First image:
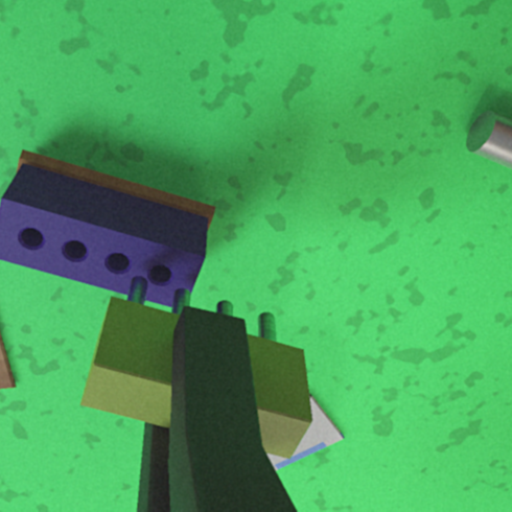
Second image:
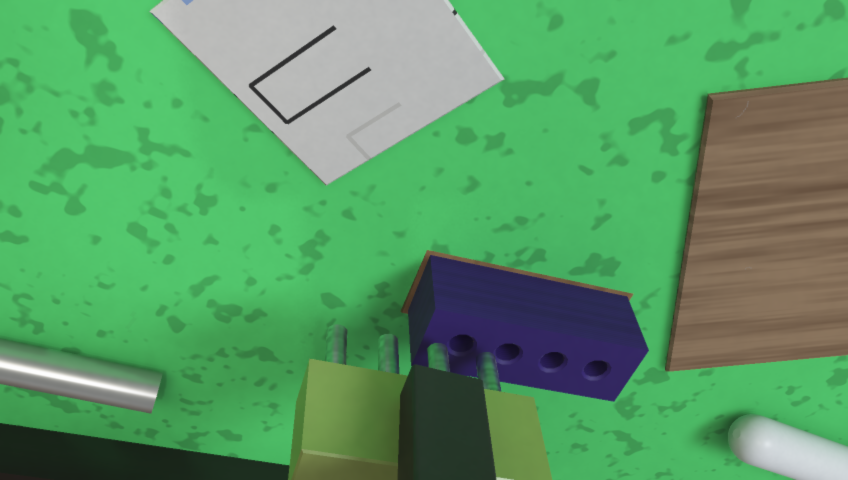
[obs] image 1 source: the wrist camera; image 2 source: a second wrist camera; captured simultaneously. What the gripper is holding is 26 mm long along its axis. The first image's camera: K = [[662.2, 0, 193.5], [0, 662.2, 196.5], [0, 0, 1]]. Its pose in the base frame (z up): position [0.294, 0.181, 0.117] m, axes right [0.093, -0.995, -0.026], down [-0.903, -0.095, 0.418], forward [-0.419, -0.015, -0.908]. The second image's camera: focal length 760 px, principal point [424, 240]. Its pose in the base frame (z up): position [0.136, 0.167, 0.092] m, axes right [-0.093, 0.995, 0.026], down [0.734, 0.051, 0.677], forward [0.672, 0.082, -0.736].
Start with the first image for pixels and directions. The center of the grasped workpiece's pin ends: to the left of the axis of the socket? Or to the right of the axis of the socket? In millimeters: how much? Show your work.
Leading end at [203, 300], socket at [96, 257]
Gap along the axis ≈ 2.8 mm
Pushed straight in, it lands at [204, 291]
Its miss has a component of 111.8 px to the right
Scale that way ≈ 5.51 px/mm
Offset = 111.8 / 5.51 = 20.3 mm
=> right, 20.3 mm

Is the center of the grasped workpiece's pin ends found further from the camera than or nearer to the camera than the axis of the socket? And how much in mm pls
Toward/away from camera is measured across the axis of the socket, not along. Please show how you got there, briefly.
The first image: leading end at [203, 300], socket at [96, 257]
The second image: leading end at [412, 345], socket at [530, 358]
Let g be the gap along the axis, d the offset away from the first image's camera, and s the offset to the right in the first image
s ≈ 20.3 mm
In the first image it looks 2.0 mm out along the axis: 0.6 g + 0.79 d - 0.11 s = 2.0
In the second image it looks -5.5 mm out along the axis: 0.74 g - 0.62 d - 0.27 s = -5.5
Solving: g = 2.7 mm, d = 3.3 mm
=> further, 3.3 mm

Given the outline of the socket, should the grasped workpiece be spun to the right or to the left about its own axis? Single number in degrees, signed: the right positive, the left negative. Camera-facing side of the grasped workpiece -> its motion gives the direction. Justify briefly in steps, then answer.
Across its leading end, its midline runs from [131, 280] to [273, 320]
Matched to the socket, that would run from [131, 280] to [273, 320]
So it's rolled about 0°
=> 0

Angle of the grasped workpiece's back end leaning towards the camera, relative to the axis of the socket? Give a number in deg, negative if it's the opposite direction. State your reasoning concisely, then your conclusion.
Leading end at [203, 300]
10 mm back along its center line: [200, 339]
If it were straight, that would be at [201, 338]
The difference has a component of 0.3 px further from the camera
At about 4.58 px/mm, that's 0.3 / 4.58 = 0.1 mm
Its back end leans asin(0.1 / 10) = 1° that way, so its leading end points nearer to the camera
=> -1
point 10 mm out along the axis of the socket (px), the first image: [85, 291]
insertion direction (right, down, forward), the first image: [0.05, -0.50, 0.87]
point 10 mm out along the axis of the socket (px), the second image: [541, 405]
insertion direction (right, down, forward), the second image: [-0.05, -0.61, 0.79]
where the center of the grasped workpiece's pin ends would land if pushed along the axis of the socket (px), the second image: [412, 332]
